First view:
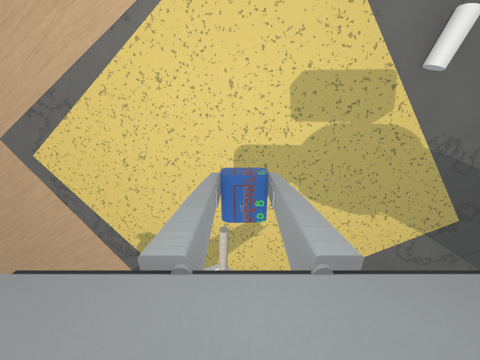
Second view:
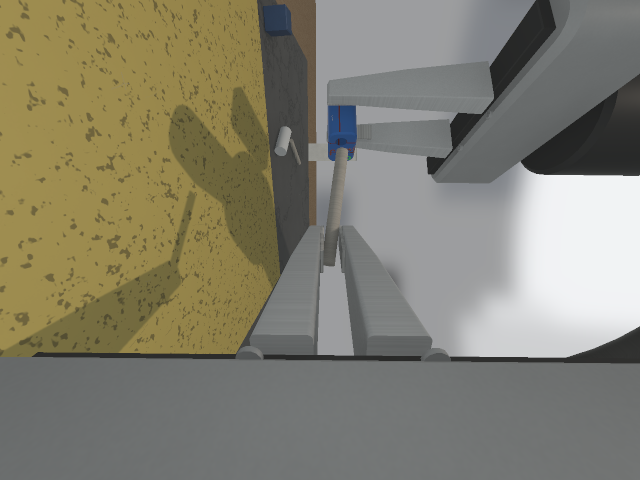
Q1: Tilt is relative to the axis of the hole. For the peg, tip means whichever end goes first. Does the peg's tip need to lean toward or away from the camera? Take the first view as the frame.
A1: It needs to lean away from the camera.
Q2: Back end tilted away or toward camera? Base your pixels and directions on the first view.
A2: away
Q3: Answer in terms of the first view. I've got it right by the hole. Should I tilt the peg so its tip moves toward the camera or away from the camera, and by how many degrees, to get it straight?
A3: Tip away from the camera, 8°
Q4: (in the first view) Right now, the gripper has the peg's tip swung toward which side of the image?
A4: Right
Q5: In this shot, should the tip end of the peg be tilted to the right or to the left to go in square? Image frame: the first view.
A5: It should be tilted to the left.
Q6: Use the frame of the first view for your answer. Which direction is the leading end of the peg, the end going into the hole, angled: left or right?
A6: right
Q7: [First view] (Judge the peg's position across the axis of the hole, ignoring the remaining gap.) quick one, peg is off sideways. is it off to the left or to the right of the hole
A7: to the left
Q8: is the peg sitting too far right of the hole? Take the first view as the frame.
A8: no
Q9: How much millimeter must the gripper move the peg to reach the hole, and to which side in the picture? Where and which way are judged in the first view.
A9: 7.2 mm to the right
